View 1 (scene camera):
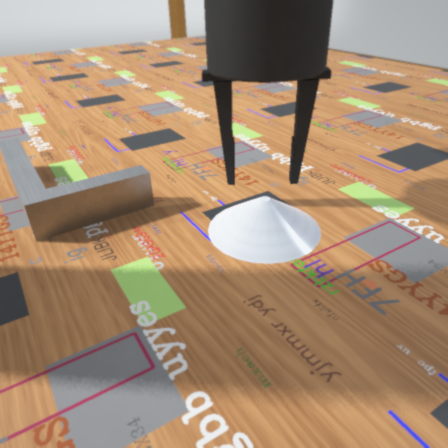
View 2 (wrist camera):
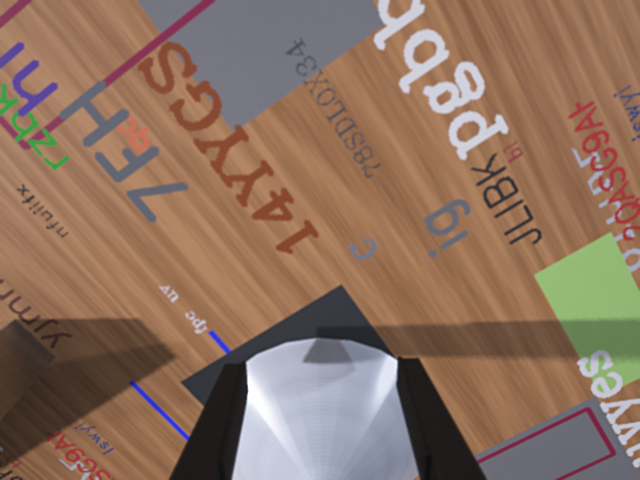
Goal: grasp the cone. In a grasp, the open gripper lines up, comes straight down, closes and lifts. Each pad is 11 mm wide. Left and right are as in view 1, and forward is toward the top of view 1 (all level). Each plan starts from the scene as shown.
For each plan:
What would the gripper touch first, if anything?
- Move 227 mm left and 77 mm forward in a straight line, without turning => The L-shaped solid steel block
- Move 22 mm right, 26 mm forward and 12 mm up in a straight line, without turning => Nothing
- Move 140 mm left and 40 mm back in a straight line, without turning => The L-shaped solid steel block
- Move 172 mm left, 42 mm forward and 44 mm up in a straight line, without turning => Nothing
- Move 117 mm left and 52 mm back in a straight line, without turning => Nothing
